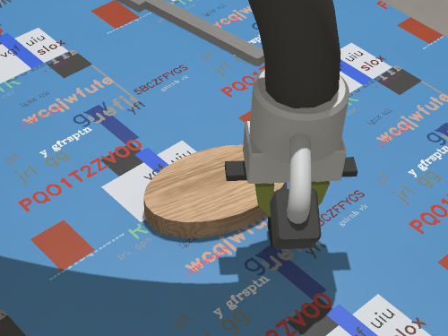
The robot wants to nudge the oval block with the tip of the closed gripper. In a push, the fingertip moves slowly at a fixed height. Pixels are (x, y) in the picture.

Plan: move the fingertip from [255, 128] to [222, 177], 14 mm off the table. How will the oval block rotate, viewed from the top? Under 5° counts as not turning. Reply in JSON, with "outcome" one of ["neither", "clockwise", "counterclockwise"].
{"outcome": "neither"}
